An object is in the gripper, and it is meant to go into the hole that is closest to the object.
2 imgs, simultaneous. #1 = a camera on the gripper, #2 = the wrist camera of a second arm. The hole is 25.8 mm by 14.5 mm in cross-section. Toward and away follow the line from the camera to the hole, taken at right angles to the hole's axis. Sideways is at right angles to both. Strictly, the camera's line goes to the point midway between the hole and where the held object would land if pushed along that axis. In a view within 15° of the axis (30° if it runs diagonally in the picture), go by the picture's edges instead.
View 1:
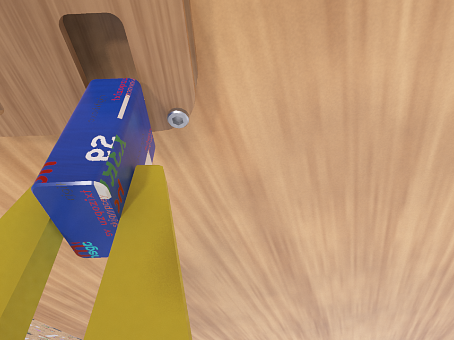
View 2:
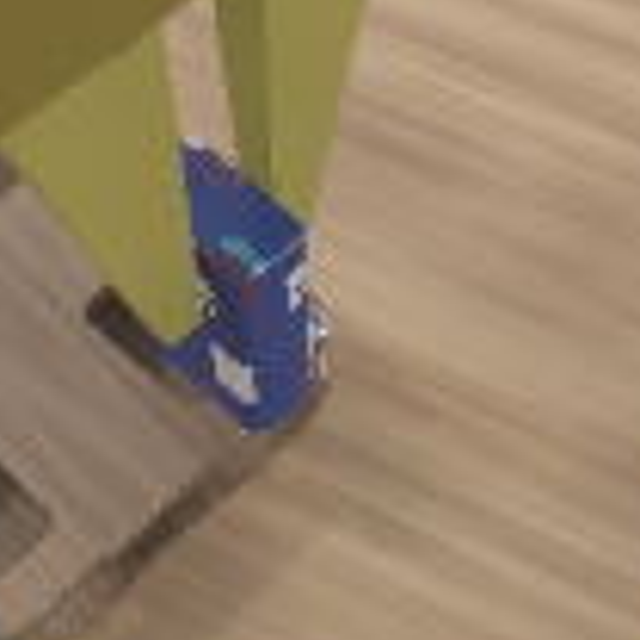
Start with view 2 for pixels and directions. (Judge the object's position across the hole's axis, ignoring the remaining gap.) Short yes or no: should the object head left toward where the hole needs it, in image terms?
Yes

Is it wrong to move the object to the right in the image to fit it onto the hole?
Yes

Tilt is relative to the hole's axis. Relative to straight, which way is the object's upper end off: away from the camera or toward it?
Its upper end is off away from the camera.

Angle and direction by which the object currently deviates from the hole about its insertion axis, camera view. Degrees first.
2° clockwise

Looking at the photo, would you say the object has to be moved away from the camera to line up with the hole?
Yes
